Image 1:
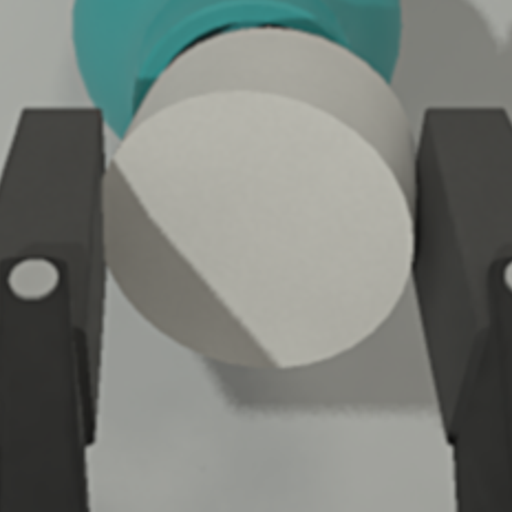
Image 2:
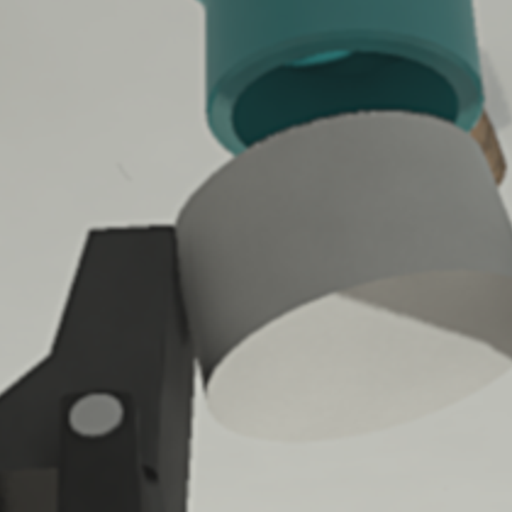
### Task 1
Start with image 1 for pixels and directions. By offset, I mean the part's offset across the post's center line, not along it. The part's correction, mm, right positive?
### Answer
-2.1 mm
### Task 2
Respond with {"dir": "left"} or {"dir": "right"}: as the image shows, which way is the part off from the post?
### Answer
{"dir": "right"}
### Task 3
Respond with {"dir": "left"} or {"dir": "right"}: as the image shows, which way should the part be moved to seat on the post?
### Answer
{"dir": "left"}
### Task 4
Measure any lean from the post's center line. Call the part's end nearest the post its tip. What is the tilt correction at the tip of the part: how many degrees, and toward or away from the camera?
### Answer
2° away from the camera
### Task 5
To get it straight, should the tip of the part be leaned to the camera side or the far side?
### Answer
Lean it 2° to the far side.
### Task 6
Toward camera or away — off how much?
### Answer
1.6 mm away from the camera.
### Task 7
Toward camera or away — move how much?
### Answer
1.6 mm toward the camera.
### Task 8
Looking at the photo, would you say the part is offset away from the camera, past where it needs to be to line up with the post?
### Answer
Yes
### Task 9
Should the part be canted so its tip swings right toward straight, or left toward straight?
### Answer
Left
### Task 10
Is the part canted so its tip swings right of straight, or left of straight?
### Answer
Right
